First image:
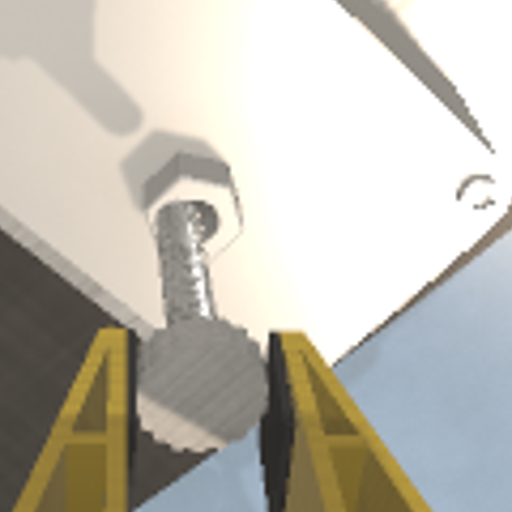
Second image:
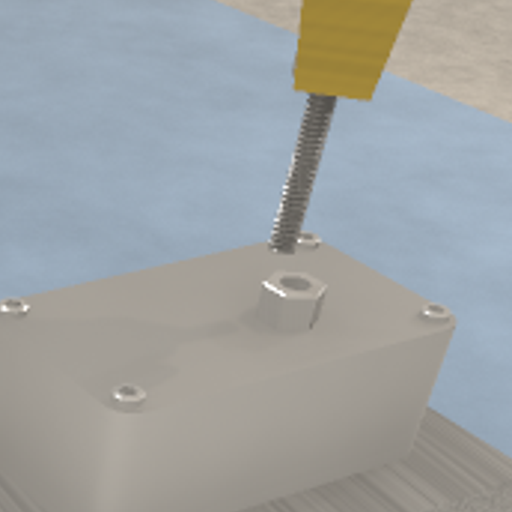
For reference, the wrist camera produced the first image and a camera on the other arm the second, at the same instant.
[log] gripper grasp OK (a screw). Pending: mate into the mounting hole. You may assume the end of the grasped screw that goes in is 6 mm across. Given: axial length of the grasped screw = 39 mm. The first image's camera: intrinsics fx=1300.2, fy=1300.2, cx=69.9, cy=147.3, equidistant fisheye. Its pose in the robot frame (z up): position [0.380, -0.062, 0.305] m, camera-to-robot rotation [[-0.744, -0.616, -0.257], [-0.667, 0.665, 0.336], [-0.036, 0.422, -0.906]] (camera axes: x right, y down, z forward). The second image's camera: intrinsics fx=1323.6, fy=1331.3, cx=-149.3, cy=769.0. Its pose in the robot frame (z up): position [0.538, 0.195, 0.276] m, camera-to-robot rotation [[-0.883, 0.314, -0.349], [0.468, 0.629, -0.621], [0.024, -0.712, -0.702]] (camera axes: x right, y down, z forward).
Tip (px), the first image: [177, 218]
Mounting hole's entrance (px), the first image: [194, 222]
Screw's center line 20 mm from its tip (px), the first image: [188, 301]
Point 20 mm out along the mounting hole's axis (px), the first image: [202, 299]
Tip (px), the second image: [281, 249]
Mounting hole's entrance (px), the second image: [295, 283]
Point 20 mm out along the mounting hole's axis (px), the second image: [320, 190]
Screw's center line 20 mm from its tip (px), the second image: [307, 152]
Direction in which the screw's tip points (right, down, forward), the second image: [-0.05, 0.73, 0.68]
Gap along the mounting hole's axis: 7.8 mm
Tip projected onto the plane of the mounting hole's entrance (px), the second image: [272, 284]
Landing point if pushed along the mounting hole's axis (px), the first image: [175, 191]

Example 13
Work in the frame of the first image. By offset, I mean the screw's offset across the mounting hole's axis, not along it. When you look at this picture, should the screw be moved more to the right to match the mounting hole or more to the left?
right

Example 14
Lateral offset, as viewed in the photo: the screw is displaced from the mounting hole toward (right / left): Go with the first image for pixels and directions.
Left

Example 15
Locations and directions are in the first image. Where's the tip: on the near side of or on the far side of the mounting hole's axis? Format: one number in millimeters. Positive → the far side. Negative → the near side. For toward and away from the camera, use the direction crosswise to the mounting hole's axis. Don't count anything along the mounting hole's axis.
-5.0

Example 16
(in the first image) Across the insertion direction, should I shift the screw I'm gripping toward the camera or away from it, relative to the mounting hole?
I should shift it away from the camera.
